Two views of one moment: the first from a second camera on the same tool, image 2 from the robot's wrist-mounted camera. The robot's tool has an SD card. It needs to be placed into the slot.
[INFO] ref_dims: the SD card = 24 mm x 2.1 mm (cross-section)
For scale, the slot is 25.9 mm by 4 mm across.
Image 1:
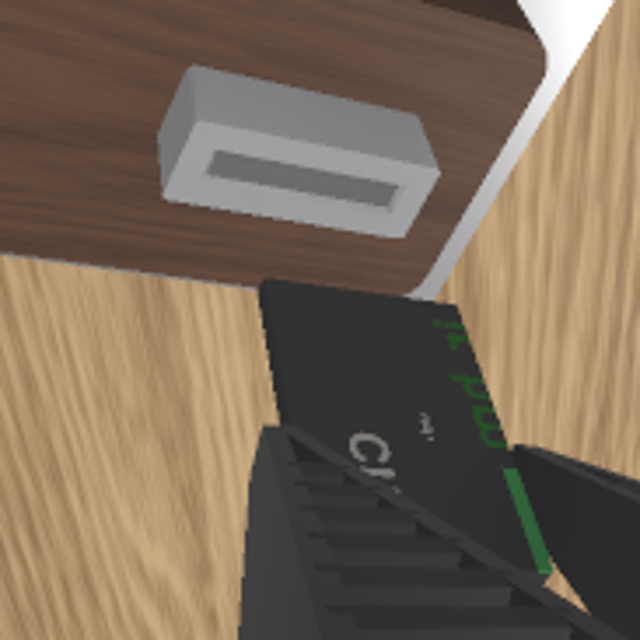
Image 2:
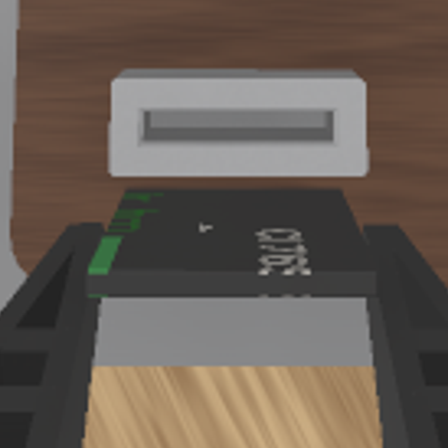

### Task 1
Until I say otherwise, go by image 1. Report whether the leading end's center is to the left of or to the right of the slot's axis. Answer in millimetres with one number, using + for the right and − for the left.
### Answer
2.8
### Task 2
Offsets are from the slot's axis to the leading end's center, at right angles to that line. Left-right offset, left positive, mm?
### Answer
-2.8 mm
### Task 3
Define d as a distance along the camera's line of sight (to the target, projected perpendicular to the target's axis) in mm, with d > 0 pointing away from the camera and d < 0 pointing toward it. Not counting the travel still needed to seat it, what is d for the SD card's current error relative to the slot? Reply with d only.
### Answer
-3.0
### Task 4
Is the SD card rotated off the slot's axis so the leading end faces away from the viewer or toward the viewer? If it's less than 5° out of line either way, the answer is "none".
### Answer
none
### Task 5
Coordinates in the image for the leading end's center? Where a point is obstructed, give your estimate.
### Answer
(360, 297)
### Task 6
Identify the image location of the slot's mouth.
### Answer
(306, 183)
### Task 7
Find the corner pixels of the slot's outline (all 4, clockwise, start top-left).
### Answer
(217, 154), (400, 188), (388, 210), (206, 178)
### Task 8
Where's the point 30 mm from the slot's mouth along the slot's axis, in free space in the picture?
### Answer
(353, 373)
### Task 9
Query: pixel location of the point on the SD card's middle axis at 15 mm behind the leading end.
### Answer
(391, 411)
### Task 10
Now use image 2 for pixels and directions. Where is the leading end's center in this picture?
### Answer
(233, 196)
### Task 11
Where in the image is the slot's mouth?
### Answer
(238, 127)
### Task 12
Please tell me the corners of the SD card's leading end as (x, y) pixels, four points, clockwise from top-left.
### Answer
(127, 186), (340, 187), (340, 206), (126, 206)
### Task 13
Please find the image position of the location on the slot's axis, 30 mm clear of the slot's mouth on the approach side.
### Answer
(239, 172)
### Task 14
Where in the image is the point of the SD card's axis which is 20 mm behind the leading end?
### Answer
(233, 245)
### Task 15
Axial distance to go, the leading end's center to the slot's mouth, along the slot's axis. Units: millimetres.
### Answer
22.9 mm
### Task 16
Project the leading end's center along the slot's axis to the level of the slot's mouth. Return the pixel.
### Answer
(233, 158)
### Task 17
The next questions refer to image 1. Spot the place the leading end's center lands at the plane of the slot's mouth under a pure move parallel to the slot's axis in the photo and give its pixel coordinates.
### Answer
(323, 161)
